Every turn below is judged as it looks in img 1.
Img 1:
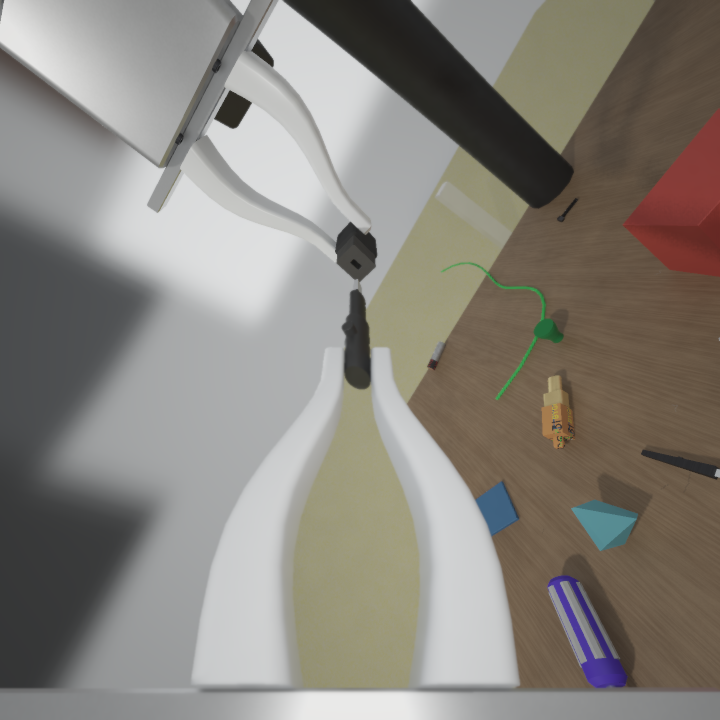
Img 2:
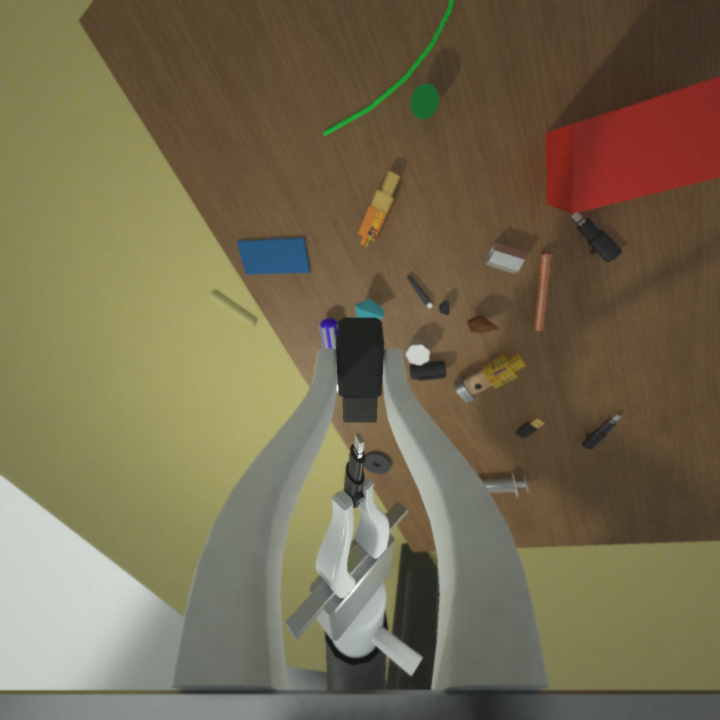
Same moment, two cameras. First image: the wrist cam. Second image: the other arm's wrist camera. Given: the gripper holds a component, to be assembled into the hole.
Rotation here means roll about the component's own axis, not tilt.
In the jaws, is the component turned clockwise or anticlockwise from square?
Anticlockwise

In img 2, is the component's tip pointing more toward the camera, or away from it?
Toward
